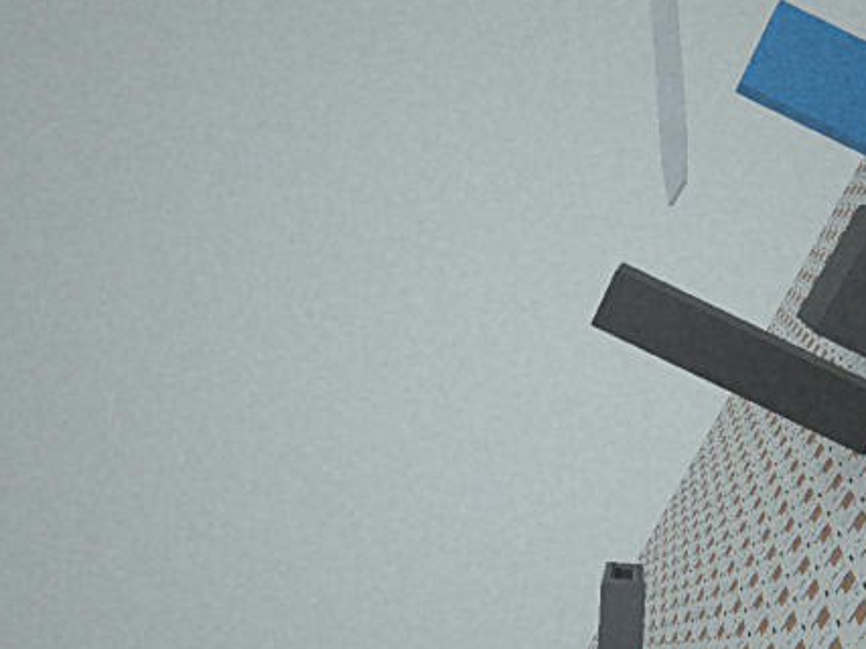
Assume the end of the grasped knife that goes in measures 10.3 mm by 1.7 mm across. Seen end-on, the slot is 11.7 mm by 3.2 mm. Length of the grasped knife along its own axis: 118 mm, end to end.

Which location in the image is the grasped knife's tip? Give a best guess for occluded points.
x=677, y=194

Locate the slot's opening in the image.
x=624, y=570

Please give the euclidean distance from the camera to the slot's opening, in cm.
11.7 cm

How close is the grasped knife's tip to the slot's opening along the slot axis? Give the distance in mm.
65.8 mm

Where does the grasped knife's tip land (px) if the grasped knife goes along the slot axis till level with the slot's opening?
x=660, y=588

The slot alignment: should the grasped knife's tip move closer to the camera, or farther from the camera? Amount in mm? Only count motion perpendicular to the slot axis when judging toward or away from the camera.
11.3 mm farther

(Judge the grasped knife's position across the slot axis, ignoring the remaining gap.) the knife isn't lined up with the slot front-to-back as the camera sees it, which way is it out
forward, toward the camera

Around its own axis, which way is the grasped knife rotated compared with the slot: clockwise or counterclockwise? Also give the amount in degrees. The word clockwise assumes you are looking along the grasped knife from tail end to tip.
12° counterclockwise

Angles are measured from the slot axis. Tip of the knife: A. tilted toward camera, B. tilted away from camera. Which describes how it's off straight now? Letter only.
A

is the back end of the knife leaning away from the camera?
yes

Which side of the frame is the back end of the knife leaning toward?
Left

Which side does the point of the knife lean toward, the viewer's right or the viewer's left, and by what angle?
The viewer's right, 6°

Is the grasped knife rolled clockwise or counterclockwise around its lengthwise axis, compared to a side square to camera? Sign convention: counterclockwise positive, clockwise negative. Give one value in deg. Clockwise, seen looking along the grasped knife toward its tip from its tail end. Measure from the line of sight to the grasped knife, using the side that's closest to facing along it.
18
